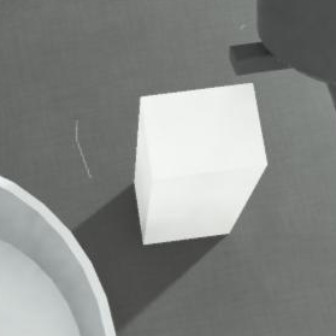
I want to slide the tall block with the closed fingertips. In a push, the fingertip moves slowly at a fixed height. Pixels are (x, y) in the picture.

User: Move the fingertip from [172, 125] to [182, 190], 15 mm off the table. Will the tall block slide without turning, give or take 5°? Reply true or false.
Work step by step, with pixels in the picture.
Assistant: In the picture, it goes mostly down.
The center of mass is at [190, 174]. Projected to the push's height, it's at [183, 199].
The push's line passes through the center of mass.
Pushing down, through the center of mass, slides it with almost no turn.
Answer: true
